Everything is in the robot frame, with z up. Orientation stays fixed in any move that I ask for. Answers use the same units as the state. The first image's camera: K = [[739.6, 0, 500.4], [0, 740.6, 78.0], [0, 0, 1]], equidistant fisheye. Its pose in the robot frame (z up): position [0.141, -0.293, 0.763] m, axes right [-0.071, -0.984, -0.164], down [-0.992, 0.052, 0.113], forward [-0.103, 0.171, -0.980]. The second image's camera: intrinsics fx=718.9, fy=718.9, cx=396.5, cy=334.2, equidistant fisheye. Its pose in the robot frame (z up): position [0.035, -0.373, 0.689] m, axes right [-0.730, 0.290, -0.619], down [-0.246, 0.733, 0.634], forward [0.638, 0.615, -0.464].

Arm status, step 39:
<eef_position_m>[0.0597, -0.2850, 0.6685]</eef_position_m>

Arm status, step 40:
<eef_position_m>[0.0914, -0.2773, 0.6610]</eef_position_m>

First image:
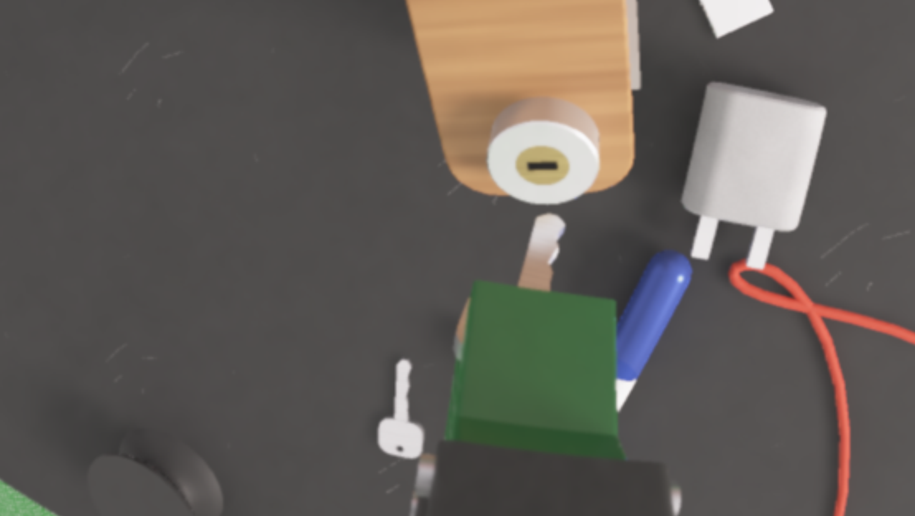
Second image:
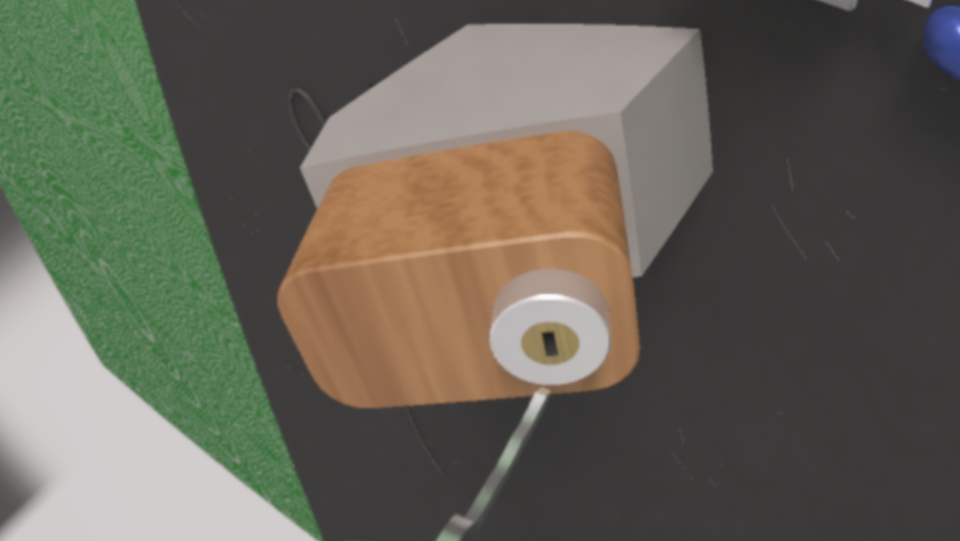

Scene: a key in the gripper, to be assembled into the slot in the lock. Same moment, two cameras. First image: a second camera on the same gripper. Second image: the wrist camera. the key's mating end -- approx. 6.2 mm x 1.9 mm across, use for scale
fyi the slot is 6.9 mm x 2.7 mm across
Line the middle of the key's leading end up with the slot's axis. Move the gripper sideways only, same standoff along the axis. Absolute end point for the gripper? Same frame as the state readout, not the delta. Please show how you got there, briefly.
Now at [0.0914, -0.2773, 0.6610]
Move by [-0.0001, 0.0031, 0.0000]
x: 0.0914 - 0.0001 = 0.0913
y: -0.2773 + 0.0031 = -0.2742
z: 0.6610 + 0.0000 = 0.6610
Final answer: [0.0913, -0.2742, 0.6610]
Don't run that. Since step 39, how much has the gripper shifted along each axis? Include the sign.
[0.0317, 0.0077, -0.0075]
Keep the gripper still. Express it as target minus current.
[0.0000, 0.0000, 0.0000]
